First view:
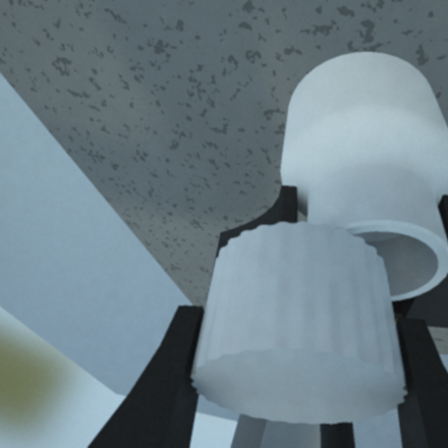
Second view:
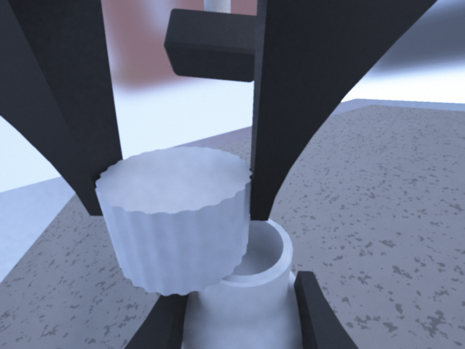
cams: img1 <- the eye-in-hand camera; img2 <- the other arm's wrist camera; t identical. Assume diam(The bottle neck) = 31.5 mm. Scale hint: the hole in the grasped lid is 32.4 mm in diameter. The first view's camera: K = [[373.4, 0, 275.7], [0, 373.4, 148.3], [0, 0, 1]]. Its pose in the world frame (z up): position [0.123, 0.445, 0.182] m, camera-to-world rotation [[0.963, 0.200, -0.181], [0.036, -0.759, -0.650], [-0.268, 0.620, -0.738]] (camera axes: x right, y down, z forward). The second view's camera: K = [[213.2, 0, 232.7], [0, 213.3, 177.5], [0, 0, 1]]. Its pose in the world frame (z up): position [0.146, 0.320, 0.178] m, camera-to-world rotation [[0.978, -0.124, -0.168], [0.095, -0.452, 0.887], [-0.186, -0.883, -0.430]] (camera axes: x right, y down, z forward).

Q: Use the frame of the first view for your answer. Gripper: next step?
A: Shift the grasped lid 17 mm right. Then slide it straight on.
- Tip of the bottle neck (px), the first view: [376, 267]
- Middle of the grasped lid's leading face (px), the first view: [299, 275]
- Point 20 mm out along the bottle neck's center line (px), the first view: [388, 365]
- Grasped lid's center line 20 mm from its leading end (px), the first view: [297, 373]
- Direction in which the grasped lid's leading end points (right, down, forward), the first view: [0.07, -0.65, 0.76]
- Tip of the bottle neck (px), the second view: [241, 240]
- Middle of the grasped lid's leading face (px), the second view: [186, 238]
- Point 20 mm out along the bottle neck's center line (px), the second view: [242, 185]
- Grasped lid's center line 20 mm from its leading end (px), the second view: [180, 180]
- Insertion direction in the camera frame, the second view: [0.02, 0.89, 0.45]
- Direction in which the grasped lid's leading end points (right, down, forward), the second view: [-0.02, 0.89, 0.45]
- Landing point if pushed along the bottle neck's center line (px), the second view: [187, 243]
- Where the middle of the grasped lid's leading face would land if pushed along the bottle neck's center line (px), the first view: [299, 265]
